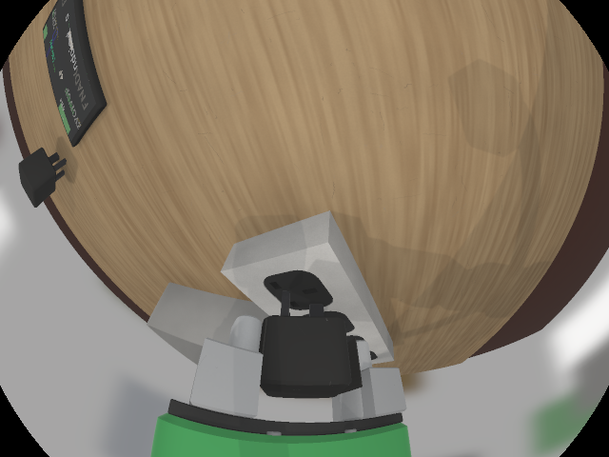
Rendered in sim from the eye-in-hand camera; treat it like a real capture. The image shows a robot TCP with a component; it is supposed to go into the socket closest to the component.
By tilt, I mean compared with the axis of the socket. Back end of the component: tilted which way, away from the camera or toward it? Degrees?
Toward the camera, 4°
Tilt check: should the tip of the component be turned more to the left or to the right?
right
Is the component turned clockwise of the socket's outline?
Yes.
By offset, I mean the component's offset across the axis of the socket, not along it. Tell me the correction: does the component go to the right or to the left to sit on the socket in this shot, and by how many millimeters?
To the left, 3.7 millimeters
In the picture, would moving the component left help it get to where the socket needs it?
Yes
